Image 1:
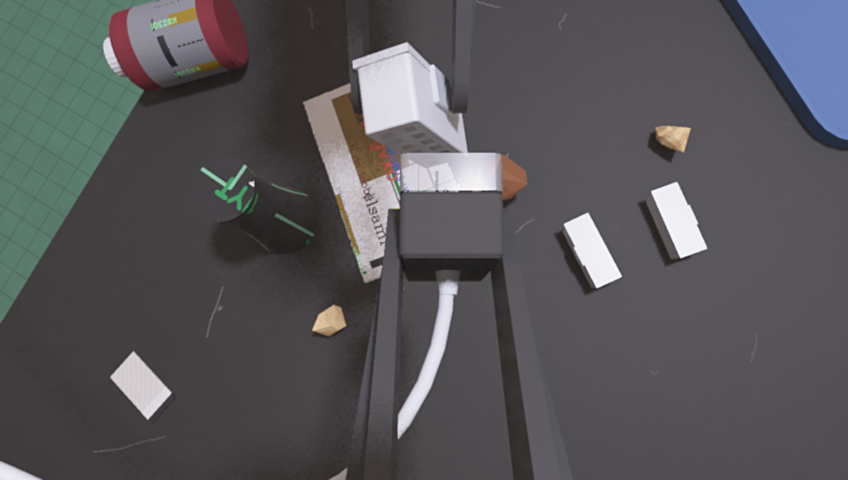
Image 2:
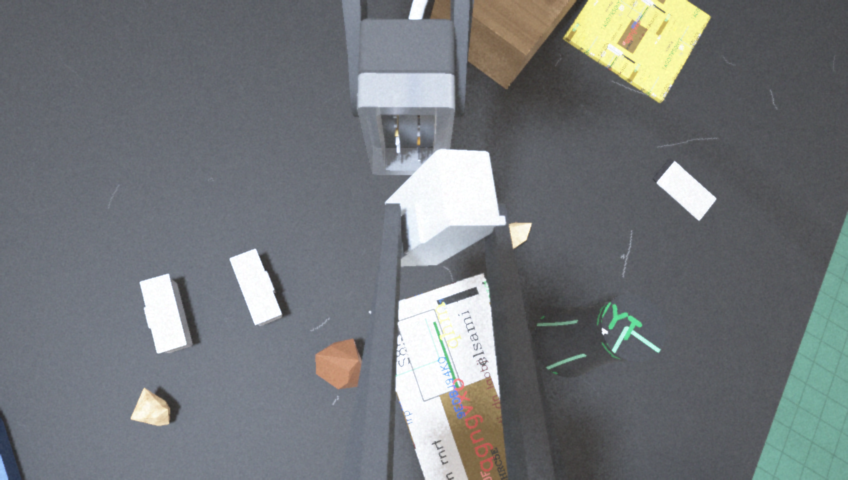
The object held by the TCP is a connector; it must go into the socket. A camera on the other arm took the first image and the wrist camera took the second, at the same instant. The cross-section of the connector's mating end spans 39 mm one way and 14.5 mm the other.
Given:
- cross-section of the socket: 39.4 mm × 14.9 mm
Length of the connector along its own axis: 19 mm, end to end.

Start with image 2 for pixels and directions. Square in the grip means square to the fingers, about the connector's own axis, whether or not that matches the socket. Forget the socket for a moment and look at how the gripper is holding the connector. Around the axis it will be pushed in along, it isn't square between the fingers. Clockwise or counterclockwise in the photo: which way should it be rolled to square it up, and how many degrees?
counterclockwise, 23 degrees

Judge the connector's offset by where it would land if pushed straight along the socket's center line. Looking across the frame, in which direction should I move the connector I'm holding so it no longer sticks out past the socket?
To the left.

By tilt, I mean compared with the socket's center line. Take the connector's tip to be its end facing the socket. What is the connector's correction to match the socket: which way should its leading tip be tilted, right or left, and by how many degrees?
Right, 8 degrees

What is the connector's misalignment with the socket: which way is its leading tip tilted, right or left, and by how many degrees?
Left, 8 degrees

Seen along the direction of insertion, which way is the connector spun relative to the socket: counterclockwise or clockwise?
It's spun clockwise.

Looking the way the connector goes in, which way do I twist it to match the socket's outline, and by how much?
Counterclockwise, 23°

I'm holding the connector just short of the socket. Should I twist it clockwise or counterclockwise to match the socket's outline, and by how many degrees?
Counterclockwise, 23 degrees.
